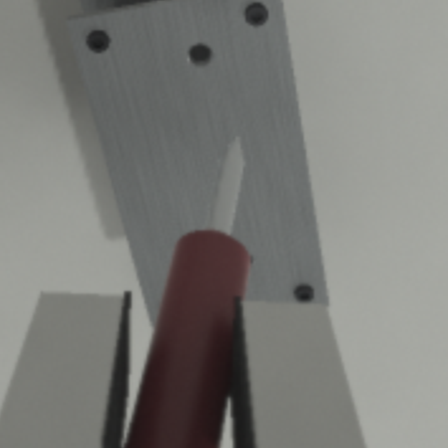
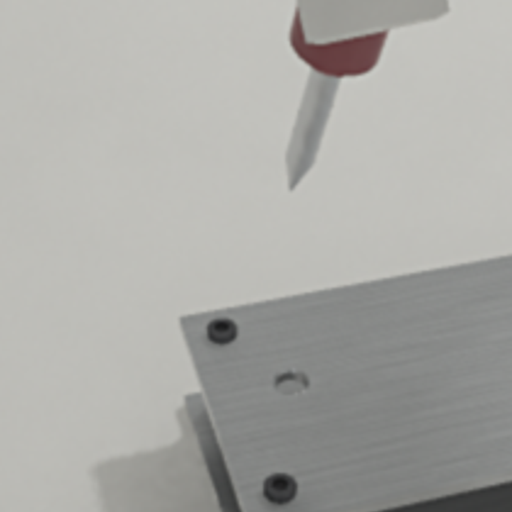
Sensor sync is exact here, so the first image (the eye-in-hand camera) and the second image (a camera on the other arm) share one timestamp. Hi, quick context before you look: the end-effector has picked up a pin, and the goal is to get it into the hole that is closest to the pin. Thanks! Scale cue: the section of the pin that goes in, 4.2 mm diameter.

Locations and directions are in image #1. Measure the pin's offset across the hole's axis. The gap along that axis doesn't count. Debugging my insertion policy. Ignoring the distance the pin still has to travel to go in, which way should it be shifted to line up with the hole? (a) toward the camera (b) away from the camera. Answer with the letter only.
a

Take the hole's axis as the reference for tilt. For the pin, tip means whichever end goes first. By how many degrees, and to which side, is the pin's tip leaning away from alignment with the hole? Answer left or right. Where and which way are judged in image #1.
10 degrees, right

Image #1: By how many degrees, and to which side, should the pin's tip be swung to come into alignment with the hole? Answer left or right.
10 degrees, left

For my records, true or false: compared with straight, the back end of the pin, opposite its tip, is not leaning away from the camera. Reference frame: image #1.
False

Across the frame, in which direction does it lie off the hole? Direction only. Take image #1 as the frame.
right

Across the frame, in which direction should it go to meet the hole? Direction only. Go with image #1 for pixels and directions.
left

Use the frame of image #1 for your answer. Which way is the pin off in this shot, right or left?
It's off to the right.
